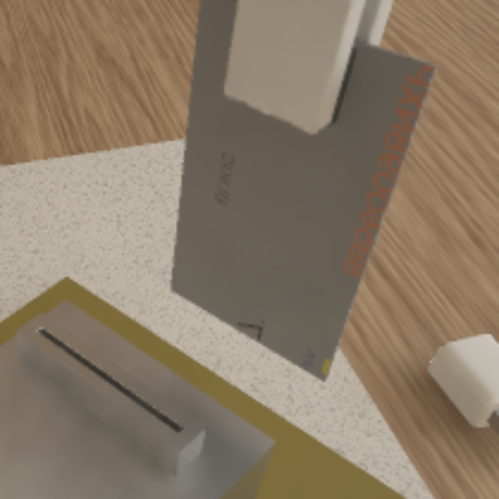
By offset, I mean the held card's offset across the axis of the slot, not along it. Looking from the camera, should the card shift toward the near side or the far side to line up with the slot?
Near side
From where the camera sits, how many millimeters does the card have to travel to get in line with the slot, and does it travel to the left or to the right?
36.8 mm, to the left
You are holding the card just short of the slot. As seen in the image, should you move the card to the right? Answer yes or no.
No
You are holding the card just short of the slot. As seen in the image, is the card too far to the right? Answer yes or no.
Yes
